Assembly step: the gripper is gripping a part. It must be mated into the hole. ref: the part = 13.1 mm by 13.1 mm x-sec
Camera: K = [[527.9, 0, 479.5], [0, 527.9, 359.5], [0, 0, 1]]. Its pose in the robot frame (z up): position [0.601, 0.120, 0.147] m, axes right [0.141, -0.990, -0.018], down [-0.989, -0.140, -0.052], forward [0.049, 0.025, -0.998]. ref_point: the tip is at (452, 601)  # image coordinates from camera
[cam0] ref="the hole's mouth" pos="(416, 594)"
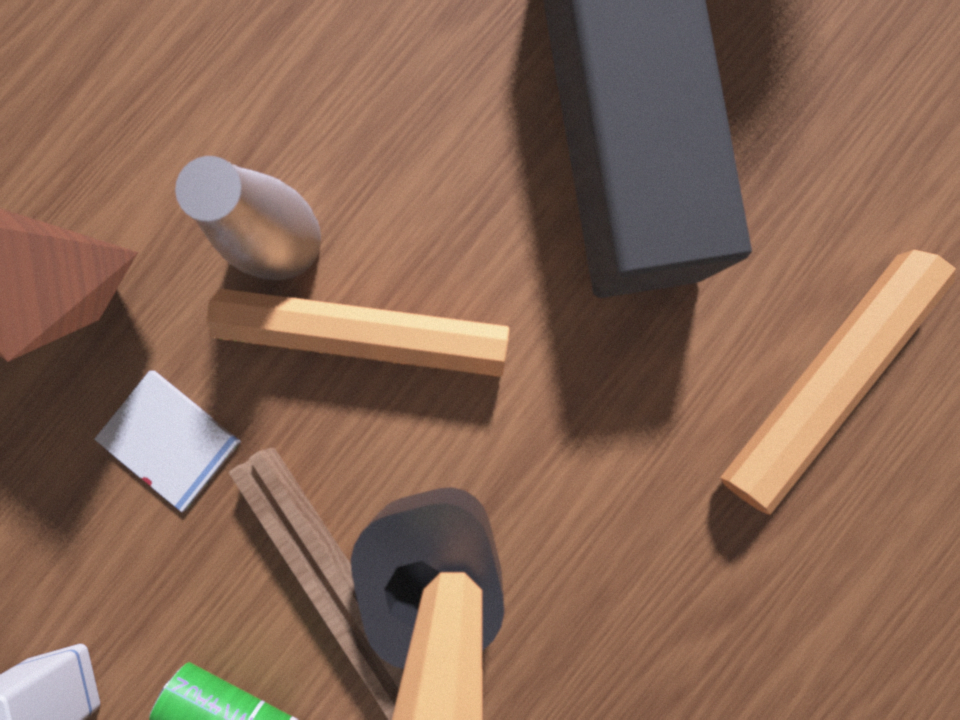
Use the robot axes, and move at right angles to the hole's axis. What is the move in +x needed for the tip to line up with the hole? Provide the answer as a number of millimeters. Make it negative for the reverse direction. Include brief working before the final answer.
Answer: Move right ≈ -8.5 mm, along [-0.12, -0.99, 0.00]
Move away from the camera ≈ 1.9 mm, along [-0.99, 0.12, 0.00]
x: -8.5 × -0.12 + 1.9 × -0.99 = -0.9 mm
Final answer: -0.9

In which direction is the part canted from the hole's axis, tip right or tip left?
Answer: left

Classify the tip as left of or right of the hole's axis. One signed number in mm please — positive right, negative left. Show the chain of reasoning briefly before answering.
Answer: Tip at (452, 601), hole at (416, 594)
Gap along the axis ≈ 3.2 mm
Pushed straight in, it lands at (453, 595)
Its miss has a component of 36.2 px right
Scale that way ≈ 4.26 px/mm
Offset = 36.2 / 4.26 = 8.5 mm
Final answer: 8.5

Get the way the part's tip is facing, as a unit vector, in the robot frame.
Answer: [0.05, 0.03, -1.00]

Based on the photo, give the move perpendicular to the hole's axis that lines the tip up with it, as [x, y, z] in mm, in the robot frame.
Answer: [-0.9, 8.7, 0.0]

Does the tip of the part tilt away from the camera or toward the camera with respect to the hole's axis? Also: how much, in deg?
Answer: 3° toward

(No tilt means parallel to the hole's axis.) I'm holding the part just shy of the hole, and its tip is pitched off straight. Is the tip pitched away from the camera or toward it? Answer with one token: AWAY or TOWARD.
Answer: TOWARD

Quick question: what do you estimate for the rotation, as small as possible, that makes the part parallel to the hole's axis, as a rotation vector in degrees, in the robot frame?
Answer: [-1, 3, 0]

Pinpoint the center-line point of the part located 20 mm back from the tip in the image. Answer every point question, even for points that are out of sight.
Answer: (447, 649)

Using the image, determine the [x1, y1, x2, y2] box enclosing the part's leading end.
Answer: [424, 572, 481, 629]

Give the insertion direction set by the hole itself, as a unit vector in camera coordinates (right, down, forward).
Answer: [0.02, 0.05, 1.00]

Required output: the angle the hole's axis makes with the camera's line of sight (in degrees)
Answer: 22

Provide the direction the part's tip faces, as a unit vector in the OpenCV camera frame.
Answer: [0.00, 0.00, 1.00]

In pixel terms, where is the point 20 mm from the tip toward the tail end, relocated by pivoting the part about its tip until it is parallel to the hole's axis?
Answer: (445, 643)

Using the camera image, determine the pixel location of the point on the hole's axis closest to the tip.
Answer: (414, 599)
